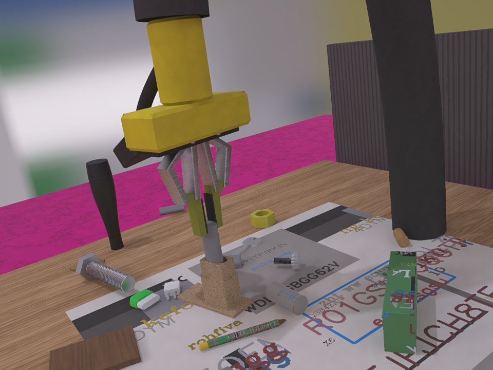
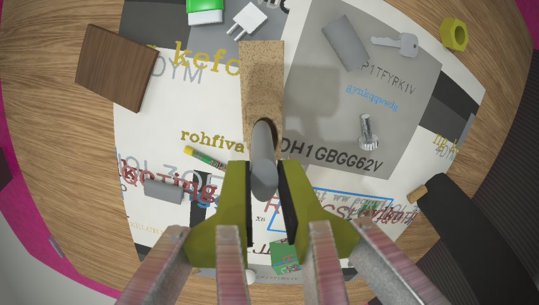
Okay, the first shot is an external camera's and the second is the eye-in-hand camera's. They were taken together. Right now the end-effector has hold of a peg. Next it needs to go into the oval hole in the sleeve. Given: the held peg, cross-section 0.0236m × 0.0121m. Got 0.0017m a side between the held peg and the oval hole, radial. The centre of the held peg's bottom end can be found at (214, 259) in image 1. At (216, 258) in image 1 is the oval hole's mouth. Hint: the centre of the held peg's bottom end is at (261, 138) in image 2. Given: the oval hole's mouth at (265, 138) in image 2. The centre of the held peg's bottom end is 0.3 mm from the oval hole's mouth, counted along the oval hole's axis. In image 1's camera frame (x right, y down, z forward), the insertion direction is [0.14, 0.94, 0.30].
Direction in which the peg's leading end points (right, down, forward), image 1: [0.15, 0.94, 0.32]

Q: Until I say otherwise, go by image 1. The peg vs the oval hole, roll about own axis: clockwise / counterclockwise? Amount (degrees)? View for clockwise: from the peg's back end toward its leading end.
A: 2° clockwise

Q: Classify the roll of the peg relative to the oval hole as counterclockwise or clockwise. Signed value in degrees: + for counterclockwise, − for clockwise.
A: -2

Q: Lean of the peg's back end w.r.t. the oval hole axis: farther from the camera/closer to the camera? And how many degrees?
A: 1° closer
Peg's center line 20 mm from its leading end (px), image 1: (211, 242)
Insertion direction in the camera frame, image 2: [-0.07, -0.49, 0.87]
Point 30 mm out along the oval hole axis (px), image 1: (211, 232)
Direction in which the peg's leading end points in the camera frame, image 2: [-0.05, -0.49, 0.87]
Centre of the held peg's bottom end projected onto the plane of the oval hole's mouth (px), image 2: (261, 138)
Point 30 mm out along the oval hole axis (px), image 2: (269, 166)

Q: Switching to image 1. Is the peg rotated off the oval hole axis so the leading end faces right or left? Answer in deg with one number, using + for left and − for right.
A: -1
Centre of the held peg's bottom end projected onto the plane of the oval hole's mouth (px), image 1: (214, 259)
